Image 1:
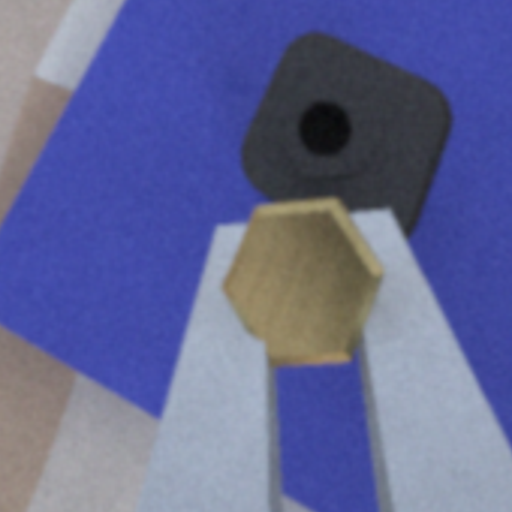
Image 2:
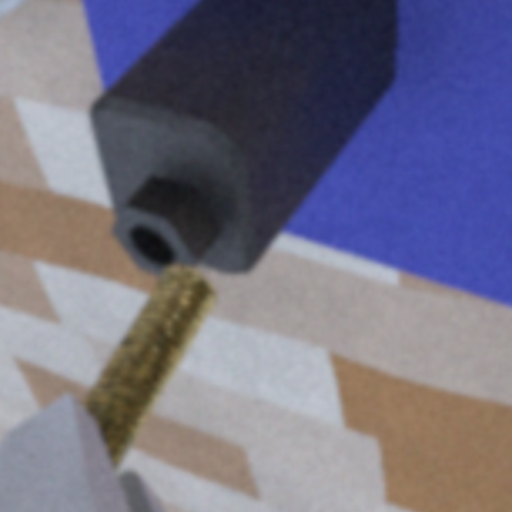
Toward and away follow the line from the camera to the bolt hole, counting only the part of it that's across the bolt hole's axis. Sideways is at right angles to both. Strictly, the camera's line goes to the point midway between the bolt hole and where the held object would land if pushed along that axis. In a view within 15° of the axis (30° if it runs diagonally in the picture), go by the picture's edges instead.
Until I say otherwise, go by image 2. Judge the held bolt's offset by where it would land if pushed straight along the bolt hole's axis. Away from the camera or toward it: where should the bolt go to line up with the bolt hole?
Away from it
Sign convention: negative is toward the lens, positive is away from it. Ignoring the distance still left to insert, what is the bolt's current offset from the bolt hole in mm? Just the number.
-18
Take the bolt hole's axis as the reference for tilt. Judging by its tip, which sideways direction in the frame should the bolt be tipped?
Right
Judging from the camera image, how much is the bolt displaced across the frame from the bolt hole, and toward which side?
9 mm toward the right
